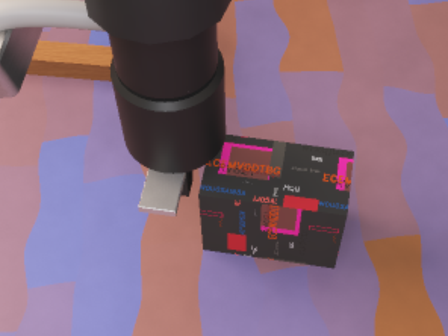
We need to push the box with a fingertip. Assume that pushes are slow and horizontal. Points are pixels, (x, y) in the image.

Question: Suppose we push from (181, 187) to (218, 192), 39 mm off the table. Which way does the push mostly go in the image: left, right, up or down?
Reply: right

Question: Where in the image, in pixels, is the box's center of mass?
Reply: (275, 202)

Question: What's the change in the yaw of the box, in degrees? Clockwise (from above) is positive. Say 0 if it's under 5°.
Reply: 0
